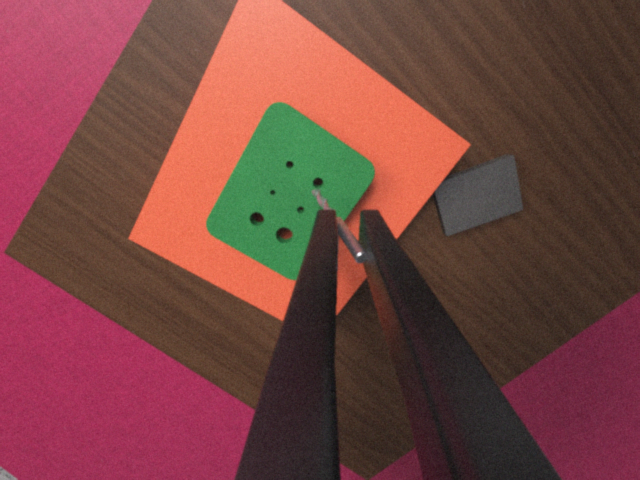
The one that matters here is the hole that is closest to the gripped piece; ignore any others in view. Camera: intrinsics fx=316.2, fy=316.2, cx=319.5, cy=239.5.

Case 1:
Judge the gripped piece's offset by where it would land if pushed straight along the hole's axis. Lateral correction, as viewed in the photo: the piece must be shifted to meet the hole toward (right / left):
Right
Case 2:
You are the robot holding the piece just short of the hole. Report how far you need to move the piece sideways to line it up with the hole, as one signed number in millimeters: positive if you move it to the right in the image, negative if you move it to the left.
+0.8 mm
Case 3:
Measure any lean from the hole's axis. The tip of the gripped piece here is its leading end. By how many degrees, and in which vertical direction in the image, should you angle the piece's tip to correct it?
9° down
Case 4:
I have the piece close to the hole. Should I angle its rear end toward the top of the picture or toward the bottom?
Top
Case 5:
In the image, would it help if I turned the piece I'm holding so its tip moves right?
Yes
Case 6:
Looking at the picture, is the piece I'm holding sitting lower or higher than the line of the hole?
lower
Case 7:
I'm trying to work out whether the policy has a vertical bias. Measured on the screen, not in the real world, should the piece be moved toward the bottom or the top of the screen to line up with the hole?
Top
